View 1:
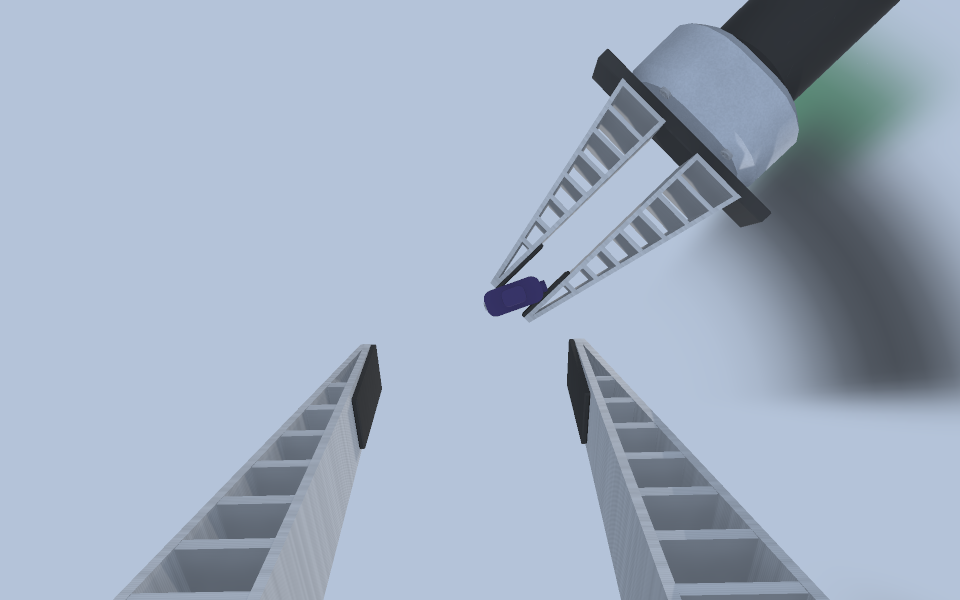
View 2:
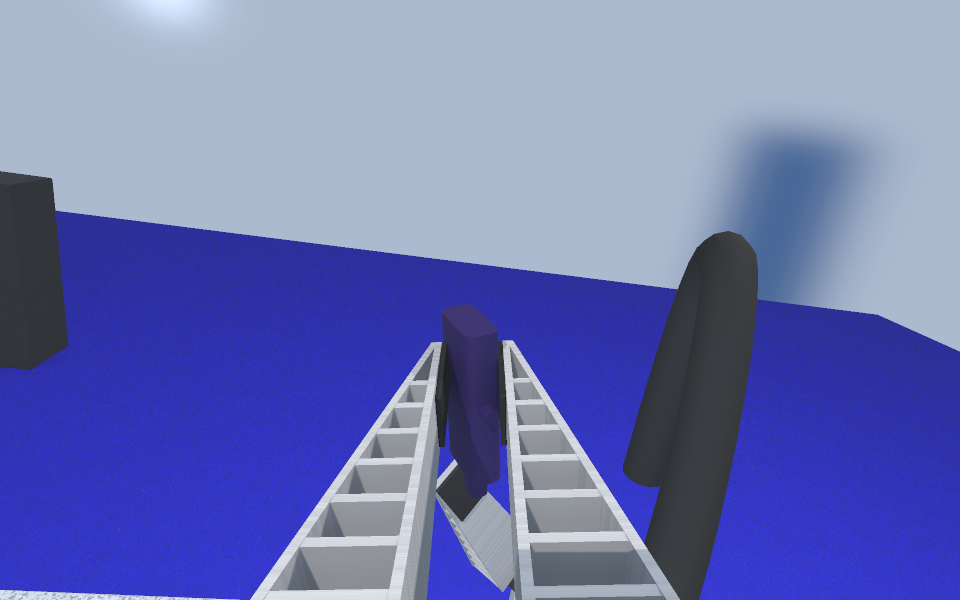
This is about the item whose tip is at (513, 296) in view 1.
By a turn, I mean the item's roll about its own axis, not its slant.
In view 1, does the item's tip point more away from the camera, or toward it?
Toward

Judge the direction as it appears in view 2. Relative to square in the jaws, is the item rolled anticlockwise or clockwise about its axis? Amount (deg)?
Anticlockwise, 24 deg
